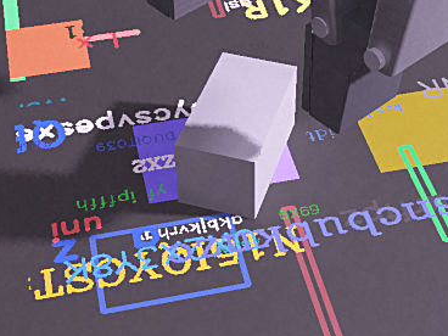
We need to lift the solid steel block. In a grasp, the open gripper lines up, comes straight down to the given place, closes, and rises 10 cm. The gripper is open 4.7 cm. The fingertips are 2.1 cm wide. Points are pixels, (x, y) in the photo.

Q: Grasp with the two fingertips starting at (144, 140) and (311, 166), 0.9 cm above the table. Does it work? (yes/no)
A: yes
